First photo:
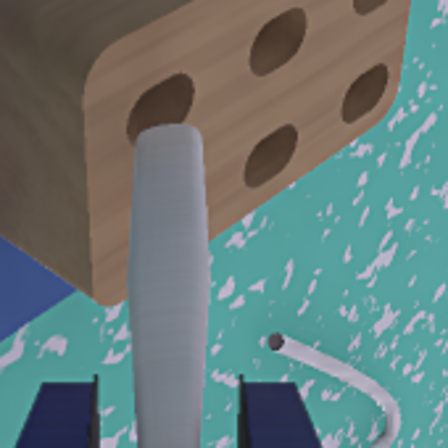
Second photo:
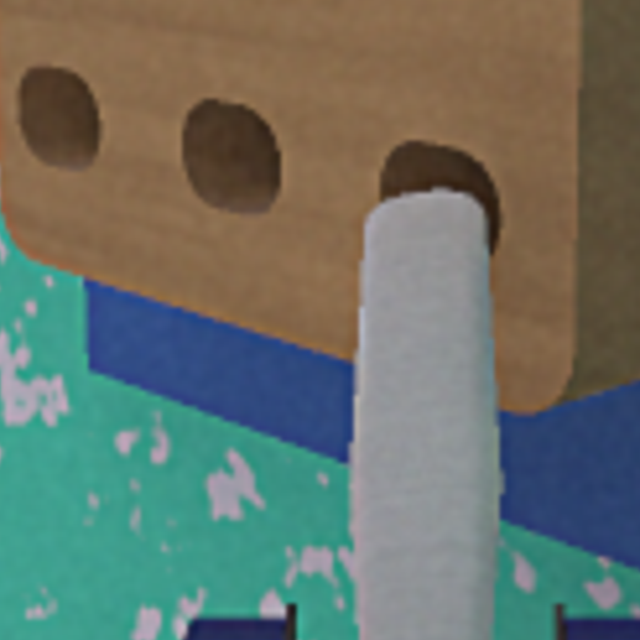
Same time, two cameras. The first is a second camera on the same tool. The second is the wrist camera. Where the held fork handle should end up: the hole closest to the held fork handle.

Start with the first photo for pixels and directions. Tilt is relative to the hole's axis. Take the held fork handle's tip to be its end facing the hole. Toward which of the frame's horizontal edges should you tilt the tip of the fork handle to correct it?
Toward the bottom edge
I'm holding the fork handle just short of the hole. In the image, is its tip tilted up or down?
Up
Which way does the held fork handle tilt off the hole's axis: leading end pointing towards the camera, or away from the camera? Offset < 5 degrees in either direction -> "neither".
away
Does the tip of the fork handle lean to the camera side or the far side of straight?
It leans to the far side, by 43.8°.
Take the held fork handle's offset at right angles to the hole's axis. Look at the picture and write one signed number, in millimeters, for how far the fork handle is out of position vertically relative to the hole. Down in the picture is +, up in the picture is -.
+3.5 mm
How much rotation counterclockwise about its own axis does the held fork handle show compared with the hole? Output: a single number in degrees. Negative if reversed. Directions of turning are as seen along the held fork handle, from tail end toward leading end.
3.8
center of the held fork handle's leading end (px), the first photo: [168, 134]
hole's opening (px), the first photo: [161, 110]
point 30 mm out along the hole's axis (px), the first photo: [278, 174]
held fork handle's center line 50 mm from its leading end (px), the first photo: [168, 262]
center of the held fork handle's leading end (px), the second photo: [425, 210]
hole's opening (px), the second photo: [438, 206]
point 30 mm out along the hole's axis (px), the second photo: [224, 252]
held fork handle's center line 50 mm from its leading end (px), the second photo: [425, 454]
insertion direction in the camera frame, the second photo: [0.72, -0.17, 0.67]
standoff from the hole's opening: 5.8 mm
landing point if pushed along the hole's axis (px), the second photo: [463, 202]
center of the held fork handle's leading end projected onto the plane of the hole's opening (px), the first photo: [147, 123]
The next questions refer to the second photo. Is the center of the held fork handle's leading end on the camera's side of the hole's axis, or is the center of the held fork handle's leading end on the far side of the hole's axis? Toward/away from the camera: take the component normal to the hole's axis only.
camera's side
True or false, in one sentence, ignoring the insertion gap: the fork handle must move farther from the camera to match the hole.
True, it must move farther from the camera.
